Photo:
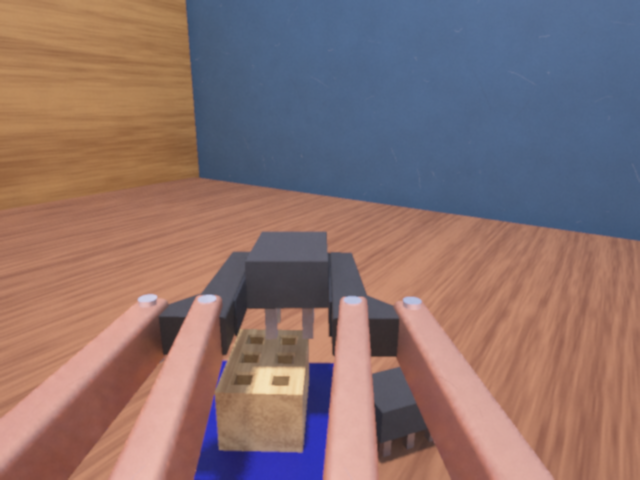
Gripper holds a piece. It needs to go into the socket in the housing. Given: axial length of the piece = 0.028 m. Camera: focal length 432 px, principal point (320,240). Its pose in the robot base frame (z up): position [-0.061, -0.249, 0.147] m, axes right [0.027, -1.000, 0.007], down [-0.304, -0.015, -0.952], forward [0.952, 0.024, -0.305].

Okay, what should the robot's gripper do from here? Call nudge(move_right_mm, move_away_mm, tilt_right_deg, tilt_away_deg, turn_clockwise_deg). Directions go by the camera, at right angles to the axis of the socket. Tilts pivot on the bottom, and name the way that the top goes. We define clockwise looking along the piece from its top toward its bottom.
nudge(-9.1, -7.1, 0, -3, 1)
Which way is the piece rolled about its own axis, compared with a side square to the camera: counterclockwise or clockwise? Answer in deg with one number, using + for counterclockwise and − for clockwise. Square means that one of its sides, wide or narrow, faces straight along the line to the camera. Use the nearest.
-4
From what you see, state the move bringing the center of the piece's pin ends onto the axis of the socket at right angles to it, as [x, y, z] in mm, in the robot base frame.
[-8.2, 8.1, 0.0]
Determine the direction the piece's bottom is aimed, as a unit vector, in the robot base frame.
[-0.05, -0.01, -1.00]
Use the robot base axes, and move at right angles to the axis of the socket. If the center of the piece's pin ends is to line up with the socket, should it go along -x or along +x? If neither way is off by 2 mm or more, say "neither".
-x
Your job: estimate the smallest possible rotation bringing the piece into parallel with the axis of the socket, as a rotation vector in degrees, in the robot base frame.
[1, -3, 0]
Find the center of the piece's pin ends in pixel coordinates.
(292,320)
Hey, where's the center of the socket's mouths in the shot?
(267,357)
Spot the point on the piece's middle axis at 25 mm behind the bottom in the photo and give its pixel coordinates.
(290,253)
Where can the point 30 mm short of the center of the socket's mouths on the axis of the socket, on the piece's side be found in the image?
(264,277)
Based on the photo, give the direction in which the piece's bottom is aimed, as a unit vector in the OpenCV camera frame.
[0.00, 0.97, 0.26]
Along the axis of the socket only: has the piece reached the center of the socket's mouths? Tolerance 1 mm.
No
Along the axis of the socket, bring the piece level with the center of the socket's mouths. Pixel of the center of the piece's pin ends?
(292,345)
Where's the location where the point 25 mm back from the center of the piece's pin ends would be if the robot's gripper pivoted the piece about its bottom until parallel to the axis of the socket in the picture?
(291,255)
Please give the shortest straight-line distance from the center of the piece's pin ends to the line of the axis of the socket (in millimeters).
11.5 mm
